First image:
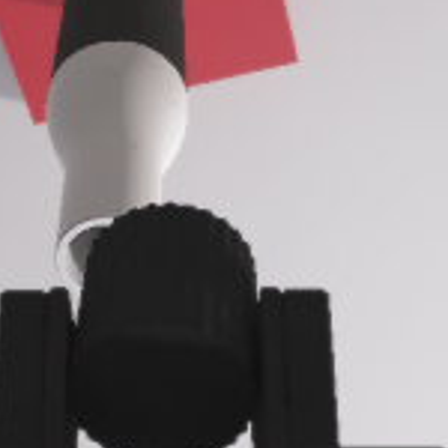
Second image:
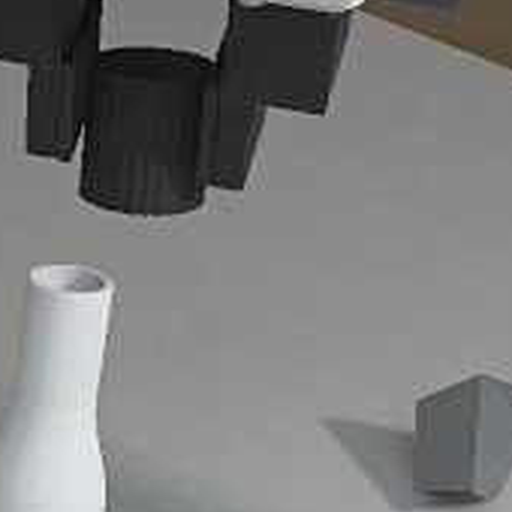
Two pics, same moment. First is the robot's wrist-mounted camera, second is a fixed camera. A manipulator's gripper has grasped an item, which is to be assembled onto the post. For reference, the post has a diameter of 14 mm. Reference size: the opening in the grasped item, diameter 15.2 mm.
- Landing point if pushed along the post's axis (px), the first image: (170, 211)
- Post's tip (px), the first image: (107, 260)
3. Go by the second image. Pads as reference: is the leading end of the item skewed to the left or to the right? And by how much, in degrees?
3° right
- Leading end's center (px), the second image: (141, 196)
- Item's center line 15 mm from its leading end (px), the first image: (164, 356)
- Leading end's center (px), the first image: (171, 273)
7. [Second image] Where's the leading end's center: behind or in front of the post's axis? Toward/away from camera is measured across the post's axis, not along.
Behind
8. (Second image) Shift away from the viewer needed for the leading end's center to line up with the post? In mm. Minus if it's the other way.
-6.5
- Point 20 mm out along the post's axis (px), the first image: (101, 361)
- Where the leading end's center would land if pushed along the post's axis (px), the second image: (129, 273)
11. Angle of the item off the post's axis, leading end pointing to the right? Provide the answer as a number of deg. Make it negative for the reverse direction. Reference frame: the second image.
3
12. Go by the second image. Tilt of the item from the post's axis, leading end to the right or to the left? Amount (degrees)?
3° right
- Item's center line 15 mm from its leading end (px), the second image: (150, 105)
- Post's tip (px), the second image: (70, 279)
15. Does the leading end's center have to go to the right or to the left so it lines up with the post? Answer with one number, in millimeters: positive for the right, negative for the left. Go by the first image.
-8.0
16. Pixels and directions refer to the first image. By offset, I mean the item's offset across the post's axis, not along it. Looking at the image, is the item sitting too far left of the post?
No
